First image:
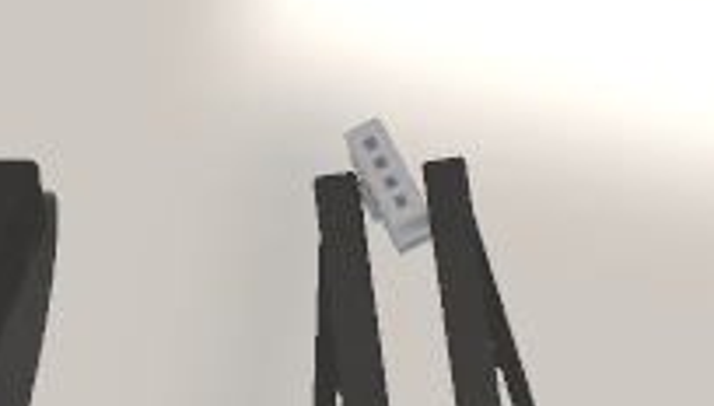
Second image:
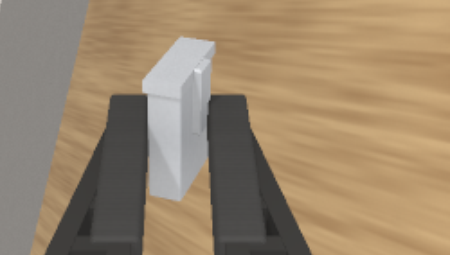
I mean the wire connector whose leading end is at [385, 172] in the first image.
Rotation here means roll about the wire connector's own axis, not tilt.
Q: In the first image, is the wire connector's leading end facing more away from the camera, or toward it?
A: toward
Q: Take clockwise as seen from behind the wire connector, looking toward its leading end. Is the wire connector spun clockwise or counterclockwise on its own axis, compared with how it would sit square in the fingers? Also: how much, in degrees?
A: clockwise, 20°
